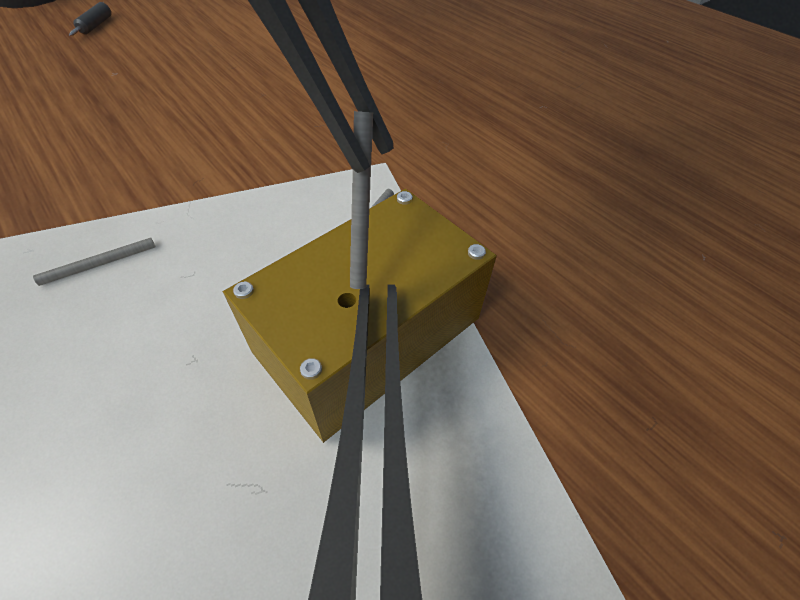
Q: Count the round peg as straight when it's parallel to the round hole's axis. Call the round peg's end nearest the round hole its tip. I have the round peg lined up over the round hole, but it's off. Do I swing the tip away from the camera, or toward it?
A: Away from the camera.
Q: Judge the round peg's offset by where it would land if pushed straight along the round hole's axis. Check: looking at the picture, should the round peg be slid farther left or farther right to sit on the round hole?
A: Farther left
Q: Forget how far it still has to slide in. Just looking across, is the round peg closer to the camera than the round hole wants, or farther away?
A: closer
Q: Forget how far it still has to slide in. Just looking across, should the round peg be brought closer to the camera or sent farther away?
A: farther away
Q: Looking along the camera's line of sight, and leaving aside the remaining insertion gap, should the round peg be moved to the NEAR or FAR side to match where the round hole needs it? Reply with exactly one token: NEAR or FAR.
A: FAR
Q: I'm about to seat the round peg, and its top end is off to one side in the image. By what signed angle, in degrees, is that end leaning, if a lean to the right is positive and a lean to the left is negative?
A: 7°
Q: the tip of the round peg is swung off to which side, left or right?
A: left
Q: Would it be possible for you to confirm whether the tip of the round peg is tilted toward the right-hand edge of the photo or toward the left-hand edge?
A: It is tilted toward the left-hand edge.
